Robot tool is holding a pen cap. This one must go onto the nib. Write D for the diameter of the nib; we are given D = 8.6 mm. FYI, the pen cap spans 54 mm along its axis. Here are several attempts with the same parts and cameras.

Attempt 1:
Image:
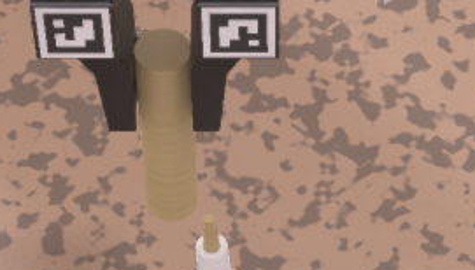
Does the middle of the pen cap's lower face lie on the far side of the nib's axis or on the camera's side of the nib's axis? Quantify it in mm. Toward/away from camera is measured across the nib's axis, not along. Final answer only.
far side, 6 mm
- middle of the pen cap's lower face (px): [172, 201]
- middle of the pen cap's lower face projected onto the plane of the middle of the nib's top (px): [172, 203]

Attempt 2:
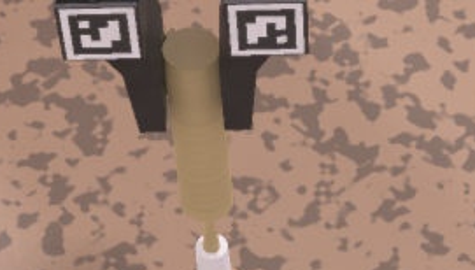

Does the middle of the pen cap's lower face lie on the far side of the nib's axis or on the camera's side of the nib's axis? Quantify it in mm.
0 mm

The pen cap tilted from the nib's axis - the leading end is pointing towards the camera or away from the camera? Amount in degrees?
0°
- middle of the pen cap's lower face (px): [207, 202]
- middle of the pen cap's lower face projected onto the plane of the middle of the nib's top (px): [208, 218]

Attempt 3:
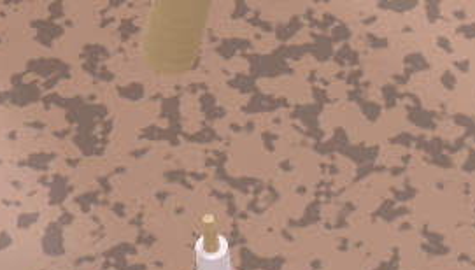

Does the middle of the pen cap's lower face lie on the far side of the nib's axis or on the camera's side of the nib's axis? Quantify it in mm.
far side, 6 mm
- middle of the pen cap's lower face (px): [167, 53]
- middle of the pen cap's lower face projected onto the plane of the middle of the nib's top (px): [185, 202]

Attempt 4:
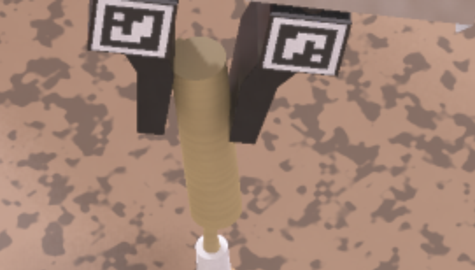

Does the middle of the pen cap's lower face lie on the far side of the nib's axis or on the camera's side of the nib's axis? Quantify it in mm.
camera's side, 1 mm

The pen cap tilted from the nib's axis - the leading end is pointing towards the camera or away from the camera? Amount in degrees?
0°
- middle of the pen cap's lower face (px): [216, 209]
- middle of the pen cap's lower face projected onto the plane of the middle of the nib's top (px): [217, 219]

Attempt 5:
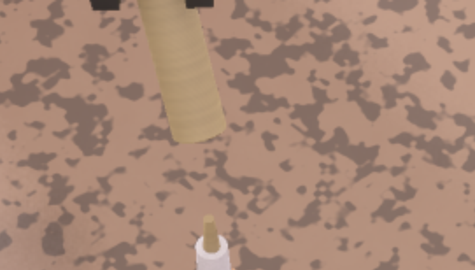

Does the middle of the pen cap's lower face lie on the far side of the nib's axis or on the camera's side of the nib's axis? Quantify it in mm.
0 mm

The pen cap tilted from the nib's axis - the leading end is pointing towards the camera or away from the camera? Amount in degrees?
towards, 31°
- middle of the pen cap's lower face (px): [200, 132]
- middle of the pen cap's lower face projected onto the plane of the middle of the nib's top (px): [208, 218]

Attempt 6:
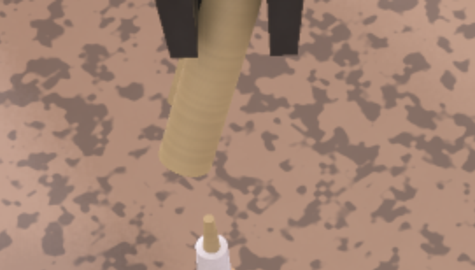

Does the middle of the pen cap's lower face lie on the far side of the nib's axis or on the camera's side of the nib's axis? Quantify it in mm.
camera's side, 2 mm

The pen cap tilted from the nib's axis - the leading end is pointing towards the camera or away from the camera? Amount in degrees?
towards, 15°
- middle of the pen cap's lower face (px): [184, 161]
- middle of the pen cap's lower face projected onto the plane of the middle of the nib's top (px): [192, 226]

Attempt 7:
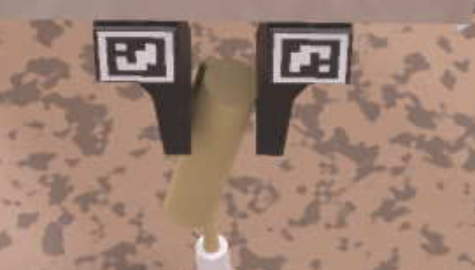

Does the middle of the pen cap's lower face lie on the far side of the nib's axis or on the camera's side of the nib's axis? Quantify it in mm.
far side, 1 mm

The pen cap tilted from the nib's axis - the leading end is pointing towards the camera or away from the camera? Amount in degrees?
away, 8°
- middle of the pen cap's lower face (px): [190, 206]
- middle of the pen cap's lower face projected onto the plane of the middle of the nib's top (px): [191, 216]
